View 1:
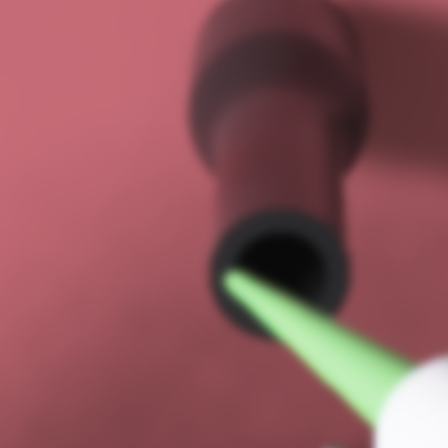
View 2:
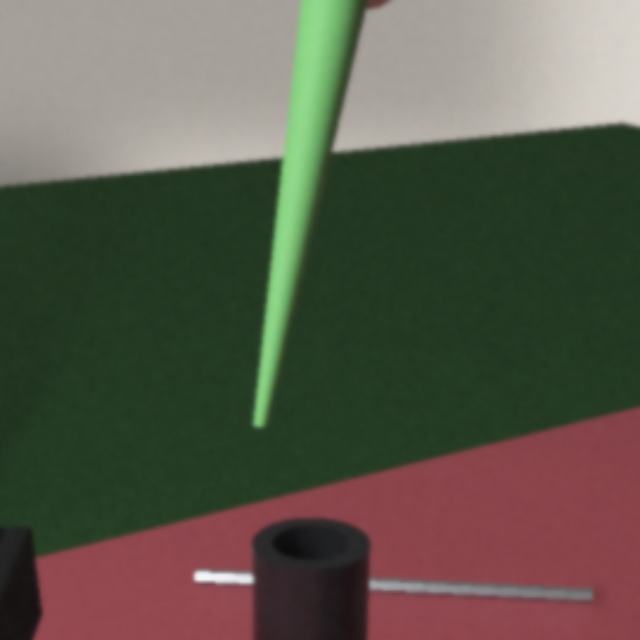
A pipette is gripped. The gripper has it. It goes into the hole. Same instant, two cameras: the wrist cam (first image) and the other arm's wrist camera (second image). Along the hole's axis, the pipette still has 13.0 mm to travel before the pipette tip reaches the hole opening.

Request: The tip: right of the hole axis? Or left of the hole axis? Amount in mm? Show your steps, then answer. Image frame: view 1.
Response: Tip at (234, 280), hole at (280, 275)
Gap along the axis ≈ 13.0 mm
Pushed straight in, it lands at (236, 233)
Its miss has a component of 44.2 px left
Scale that way ≈ 12.02 px/mm
Offset = 44.2 / 12.02 = 3.7 mm
Answer: Left, 3.7 mm

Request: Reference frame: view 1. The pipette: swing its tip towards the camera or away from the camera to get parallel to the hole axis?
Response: Towards

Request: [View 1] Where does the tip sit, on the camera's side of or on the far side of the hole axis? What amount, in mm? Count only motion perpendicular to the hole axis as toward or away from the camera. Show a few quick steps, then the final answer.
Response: View 1: tip at (234, 280), hole at (280, 275)
View 2: tip at (260, 426), hole at (311, 542)
Let g be the gap along the axis, d the offset away from view 1's camera, and s the offset to the right in view 1
s ≈ -3.7 mm
In view 1 it looks 0.4 mm out along the axis: 0.3 g + 0.95 d + 0.02 s = 0.4
In view 2 it looks 11.2 mm out along the axis: 0.9 g - 0.24 d + 0.36 s = 11.2
Solving: g = 13.0 mm, d = -3.6 mm
Answer: Camera's side, 3.6 mm

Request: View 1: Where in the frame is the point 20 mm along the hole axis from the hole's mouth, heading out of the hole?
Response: (281, 351)

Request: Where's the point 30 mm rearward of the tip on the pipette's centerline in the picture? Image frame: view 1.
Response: (383, 384)

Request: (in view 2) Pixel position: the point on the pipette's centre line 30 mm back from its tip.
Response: (314, 115)

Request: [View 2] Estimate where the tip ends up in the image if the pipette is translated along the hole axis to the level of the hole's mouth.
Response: (261, 546)

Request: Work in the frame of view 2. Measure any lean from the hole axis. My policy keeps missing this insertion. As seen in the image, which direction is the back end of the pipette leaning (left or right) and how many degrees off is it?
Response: Right, 10 degrees

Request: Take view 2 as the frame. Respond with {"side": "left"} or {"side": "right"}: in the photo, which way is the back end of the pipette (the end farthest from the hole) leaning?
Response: {"side": "right"}
